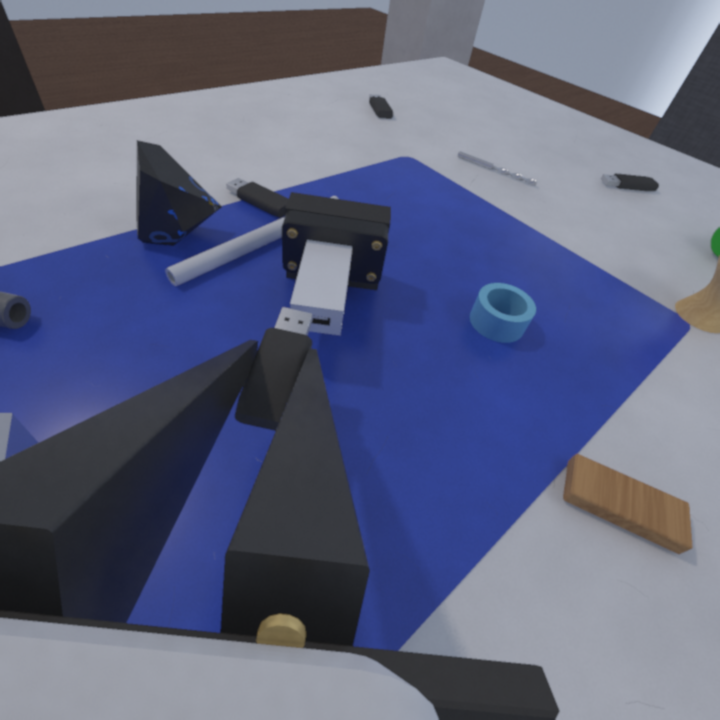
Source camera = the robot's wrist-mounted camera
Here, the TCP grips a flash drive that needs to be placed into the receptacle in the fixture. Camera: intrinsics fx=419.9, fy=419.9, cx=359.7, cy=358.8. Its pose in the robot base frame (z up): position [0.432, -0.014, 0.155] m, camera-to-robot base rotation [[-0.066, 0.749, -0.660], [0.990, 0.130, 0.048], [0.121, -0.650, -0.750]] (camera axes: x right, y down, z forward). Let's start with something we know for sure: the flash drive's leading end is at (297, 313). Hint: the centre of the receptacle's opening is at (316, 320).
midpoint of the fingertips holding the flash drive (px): (283, 352)
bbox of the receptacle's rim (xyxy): [301, 313, 330, 325]
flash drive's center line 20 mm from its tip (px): (283, 353)
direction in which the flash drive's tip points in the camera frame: [0.17, -0.79, 0.59]
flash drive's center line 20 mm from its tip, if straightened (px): (288, 351)
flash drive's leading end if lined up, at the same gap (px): (312, 338)
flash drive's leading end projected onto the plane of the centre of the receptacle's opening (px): (302, 295)
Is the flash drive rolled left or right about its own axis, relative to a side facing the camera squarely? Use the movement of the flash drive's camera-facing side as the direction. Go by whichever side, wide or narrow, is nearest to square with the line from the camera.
left
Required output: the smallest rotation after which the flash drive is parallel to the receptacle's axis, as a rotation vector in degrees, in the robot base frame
[0, -5, 5]
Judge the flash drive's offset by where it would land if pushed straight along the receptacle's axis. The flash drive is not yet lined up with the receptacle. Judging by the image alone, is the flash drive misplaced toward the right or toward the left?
Toward the left
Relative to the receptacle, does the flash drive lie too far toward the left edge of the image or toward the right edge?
It lies too far toward the left edge.
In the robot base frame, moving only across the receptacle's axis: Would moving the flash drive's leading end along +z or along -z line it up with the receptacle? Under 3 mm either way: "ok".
-z
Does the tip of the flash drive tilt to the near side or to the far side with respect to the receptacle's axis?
near side
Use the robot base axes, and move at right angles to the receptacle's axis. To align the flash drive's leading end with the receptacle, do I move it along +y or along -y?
+y
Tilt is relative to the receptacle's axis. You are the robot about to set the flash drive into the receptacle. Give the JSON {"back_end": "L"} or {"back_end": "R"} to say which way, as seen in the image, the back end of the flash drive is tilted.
{"back_end": "L"}
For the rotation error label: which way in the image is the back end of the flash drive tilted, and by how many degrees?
Left, 5°
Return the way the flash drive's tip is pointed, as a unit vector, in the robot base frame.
[-0.99, 0.09, 0.09]
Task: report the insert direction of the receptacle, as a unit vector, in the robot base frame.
[-1.00, 0.00, 0.00]
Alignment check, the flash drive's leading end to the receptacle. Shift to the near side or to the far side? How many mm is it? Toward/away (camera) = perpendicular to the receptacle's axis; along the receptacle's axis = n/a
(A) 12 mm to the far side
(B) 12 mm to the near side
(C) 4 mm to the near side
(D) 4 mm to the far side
A
